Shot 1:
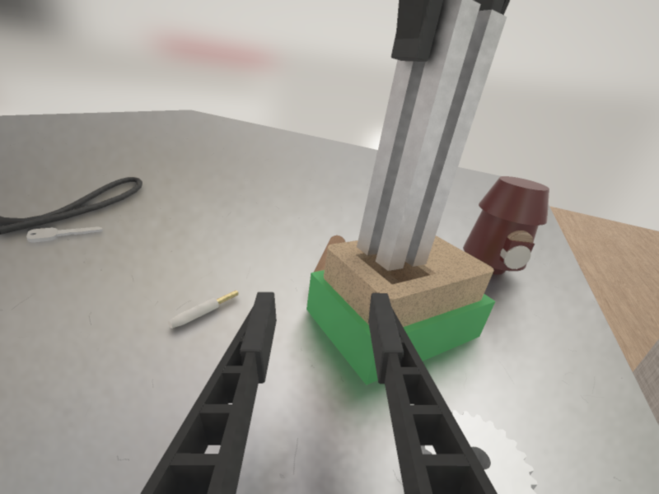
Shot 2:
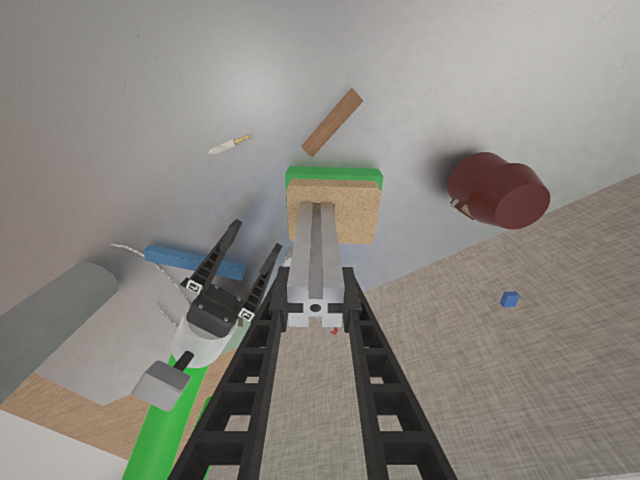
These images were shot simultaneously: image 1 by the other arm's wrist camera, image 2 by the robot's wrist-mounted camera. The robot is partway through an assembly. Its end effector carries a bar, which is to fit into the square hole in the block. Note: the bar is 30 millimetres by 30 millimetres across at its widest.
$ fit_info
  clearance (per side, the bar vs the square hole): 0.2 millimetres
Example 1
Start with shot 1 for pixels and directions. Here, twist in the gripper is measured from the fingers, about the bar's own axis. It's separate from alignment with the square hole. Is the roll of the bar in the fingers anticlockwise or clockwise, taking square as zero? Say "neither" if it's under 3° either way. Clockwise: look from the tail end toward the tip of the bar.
neither

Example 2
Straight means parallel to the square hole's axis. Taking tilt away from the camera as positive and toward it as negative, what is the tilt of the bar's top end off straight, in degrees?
+3°

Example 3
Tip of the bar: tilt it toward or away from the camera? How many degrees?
Away, 3°

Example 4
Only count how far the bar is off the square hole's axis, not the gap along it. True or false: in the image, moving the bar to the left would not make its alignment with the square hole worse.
False

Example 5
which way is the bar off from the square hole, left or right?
left

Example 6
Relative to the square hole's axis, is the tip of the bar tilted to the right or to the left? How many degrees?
1° left

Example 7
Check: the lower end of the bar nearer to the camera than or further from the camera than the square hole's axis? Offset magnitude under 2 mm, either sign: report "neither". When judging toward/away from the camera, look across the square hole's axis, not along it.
further

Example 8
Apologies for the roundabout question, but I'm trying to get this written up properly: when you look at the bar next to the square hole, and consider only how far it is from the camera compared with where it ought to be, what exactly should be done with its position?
Move it closer to the camera

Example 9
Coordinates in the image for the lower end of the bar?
[390, 255]

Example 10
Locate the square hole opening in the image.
[395, 263]

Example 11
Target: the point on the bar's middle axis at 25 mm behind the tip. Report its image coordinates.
[401, 216]

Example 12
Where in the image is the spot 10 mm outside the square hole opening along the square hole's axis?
[399, 249]

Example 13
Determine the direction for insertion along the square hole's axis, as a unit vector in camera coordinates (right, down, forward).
[-0.13, 0.87, 0.47]

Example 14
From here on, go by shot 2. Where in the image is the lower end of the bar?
[316, 215]

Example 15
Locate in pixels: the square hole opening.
[316, 218]

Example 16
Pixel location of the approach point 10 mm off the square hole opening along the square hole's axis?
[316, 223]

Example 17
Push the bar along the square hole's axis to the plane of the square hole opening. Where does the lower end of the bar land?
[316, 214]

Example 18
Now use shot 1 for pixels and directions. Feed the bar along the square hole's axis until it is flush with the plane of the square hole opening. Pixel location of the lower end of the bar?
[389, 260]
